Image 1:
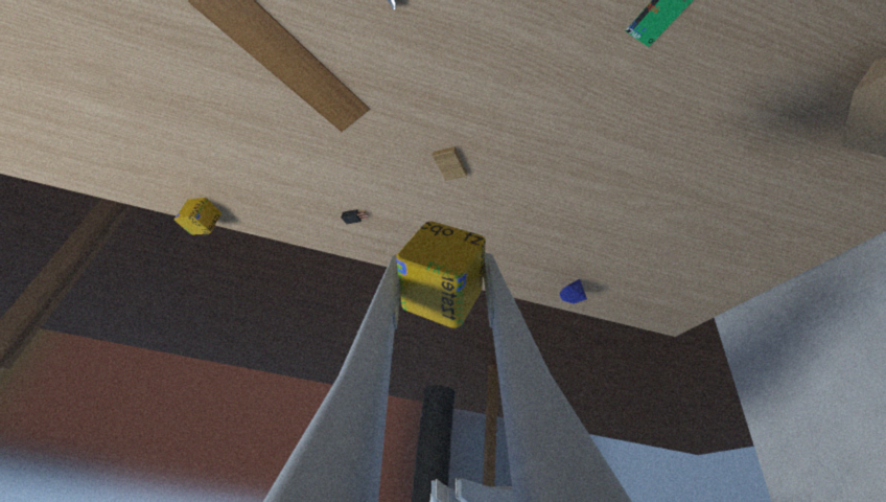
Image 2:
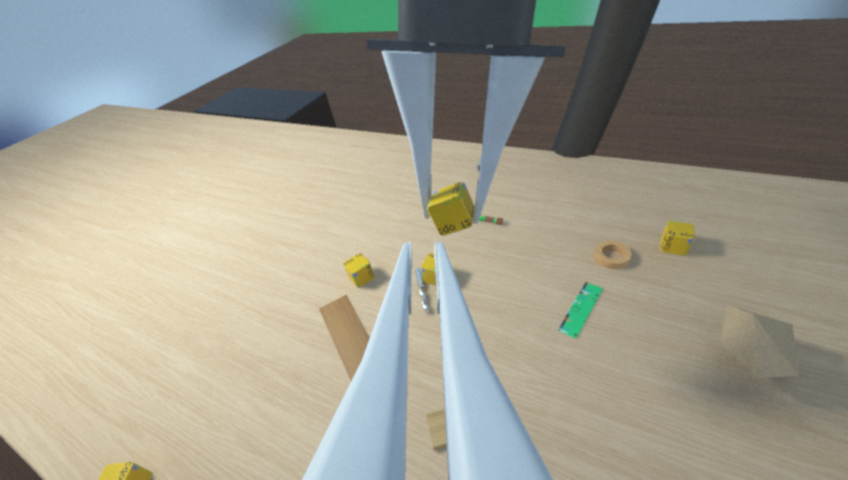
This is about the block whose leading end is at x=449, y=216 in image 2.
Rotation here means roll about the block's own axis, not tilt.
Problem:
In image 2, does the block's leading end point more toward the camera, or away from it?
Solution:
Toward
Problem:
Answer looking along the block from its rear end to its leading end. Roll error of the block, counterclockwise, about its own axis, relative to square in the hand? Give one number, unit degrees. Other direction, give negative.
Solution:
-26.8
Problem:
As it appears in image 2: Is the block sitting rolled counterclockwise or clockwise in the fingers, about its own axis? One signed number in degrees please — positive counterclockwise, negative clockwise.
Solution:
26.8
